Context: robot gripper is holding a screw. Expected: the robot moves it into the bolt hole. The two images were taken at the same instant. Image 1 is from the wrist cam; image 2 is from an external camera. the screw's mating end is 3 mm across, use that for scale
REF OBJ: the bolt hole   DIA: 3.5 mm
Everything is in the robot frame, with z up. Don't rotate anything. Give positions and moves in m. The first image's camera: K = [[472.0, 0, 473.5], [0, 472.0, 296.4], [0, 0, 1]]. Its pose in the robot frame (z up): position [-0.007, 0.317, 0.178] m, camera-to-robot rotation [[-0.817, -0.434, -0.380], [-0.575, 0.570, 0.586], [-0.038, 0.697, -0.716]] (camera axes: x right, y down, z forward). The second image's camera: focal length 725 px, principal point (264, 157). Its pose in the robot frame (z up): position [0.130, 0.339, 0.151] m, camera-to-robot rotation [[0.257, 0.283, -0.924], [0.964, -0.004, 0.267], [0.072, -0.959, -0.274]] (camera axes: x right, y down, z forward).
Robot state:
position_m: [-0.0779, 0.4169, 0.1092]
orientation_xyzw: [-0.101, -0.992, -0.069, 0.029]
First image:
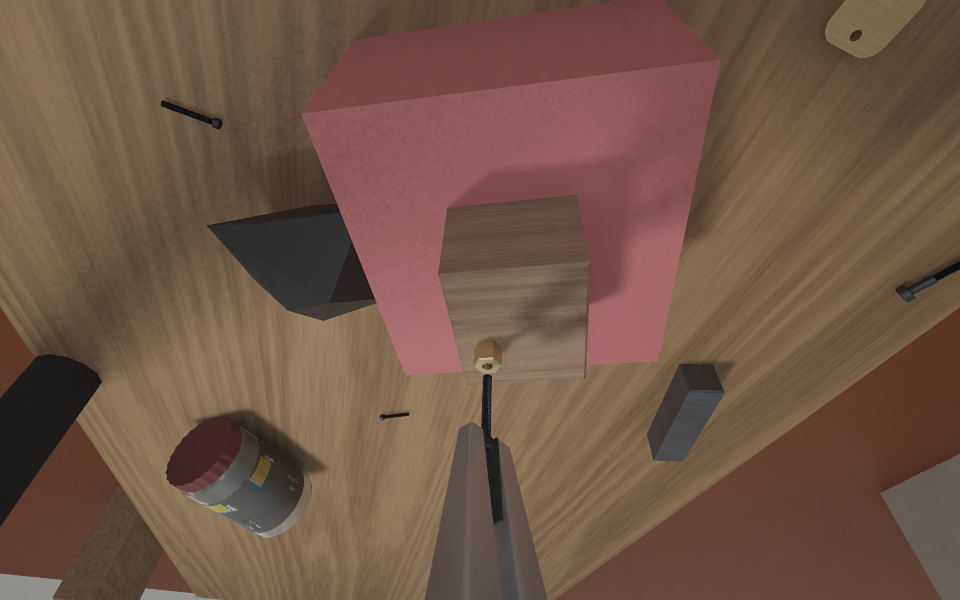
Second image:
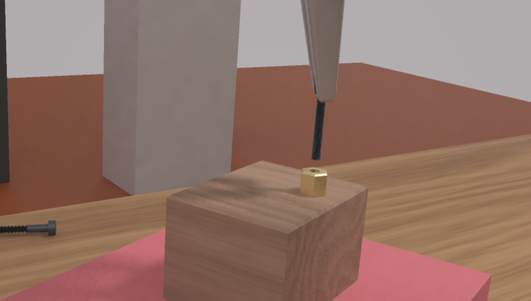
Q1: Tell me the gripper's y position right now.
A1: 0.4169

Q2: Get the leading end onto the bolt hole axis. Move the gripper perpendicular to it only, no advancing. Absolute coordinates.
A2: [-0.0779, 0.4169, 0.1092]

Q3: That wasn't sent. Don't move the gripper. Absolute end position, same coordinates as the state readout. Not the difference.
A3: [-0.0779, 0.4169, 0.1092]
